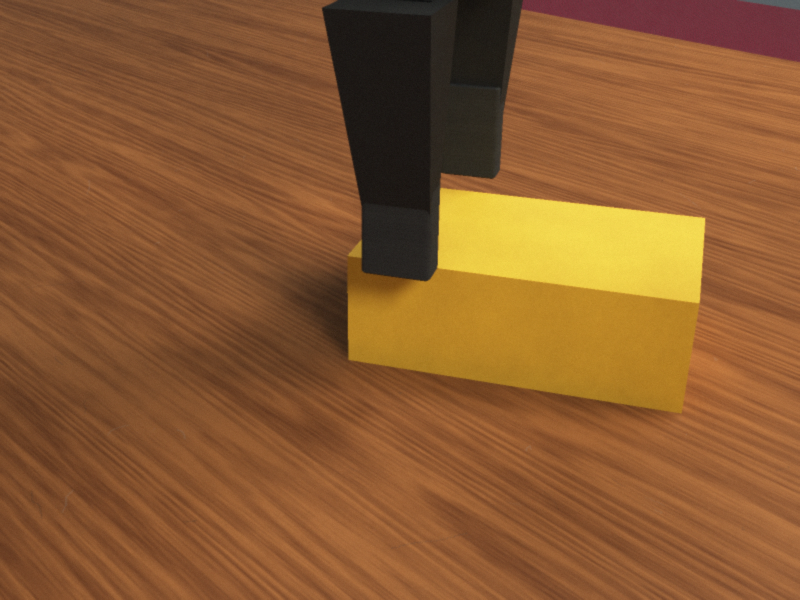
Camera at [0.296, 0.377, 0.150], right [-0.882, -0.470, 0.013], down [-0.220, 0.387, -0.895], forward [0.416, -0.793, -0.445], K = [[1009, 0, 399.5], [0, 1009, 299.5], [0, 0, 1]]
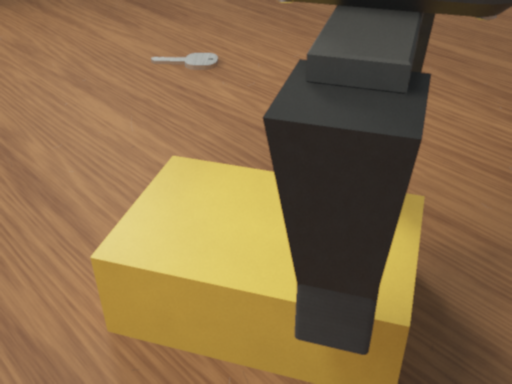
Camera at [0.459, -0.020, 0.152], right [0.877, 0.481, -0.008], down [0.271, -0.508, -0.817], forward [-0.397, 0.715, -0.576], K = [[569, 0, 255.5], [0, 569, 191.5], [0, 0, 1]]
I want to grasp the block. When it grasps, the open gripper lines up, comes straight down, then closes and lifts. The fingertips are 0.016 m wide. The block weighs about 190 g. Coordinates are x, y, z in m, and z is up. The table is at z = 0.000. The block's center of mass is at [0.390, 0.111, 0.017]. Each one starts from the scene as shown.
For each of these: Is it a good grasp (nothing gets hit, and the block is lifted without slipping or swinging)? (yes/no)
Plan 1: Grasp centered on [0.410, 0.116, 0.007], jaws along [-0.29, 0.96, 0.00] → yes
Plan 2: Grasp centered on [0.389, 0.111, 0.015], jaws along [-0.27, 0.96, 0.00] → yes
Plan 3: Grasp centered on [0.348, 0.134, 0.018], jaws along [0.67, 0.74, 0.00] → no
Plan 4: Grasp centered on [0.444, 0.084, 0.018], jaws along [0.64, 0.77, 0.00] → no
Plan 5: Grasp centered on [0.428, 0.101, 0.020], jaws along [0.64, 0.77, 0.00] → no
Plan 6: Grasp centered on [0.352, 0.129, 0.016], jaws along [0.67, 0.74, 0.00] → no
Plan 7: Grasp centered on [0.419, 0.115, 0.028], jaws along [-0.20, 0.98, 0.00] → yes
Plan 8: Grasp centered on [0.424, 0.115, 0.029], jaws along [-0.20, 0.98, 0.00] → yes
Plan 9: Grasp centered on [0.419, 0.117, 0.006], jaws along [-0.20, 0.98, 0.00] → yes
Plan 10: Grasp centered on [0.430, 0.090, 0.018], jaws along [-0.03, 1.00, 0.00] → no
